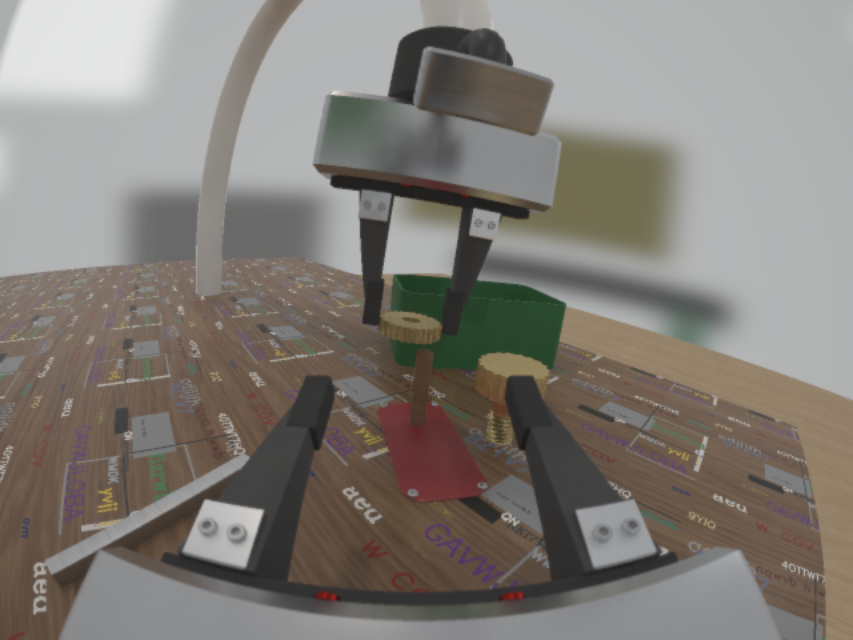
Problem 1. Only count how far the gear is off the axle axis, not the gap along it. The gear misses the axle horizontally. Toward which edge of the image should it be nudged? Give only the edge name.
right
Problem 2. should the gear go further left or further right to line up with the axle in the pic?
further right
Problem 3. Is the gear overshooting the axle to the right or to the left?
left
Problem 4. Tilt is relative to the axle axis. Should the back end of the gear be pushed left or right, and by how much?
Left, 3°
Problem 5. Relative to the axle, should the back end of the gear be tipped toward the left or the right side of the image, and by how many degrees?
Toward the left side, 3 degrees
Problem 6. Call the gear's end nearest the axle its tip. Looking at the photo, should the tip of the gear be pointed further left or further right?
It should be pointed further right.
